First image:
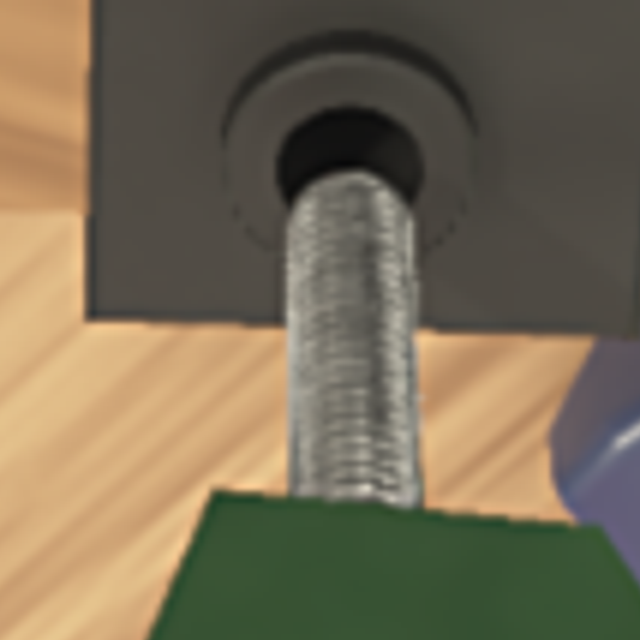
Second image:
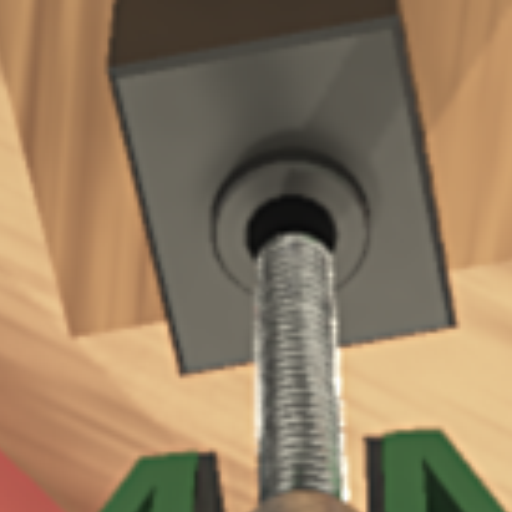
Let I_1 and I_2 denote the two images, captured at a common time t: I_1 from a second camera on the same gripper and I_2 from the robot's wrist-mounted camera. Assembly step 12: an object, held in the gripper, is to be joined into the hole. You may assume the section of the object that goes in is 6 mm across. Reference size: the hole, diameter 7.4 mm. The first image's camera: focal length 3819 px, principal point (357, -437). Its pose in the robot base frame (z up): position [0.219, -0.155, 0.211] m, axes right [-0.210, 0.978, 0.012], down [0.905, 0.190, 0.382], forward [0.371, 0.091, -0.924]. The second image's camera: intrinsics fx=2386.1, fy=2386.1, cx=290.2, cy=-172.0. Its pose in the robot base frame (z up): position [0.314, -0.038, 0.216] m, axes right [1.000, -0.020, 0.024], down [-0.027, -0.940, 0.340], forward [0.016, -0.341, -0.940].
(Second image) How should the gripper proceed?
It's lined up and straight, so push it straight in.
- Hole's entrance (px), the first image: (349, 170)
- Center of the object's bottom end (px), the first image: (350, 223)
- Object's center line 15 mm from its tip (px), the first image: (353, 403)
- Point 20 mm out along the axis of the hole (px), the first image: (353, 408)
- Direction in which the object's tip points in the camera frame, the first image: [-0.01, -0.38, 0.93]
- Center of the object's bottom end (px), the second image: (293, 265)
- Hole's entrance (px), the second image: (291, 235)
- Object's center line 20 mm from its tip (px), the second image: (299, 413)
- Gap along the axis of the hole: 4.6 mm
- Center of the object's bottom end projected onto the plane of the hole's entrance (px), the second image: (292, 235)
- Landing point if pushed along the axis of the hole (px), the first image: (349, 172)

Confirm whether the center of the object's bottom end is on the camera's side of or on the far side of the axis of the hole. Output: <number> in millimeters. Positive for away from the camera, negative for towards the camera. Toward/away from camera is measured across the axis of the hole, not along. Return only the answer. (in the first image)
+0.1

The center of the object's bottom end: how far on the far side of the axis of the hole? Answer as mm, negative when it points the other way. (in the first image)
+0.1
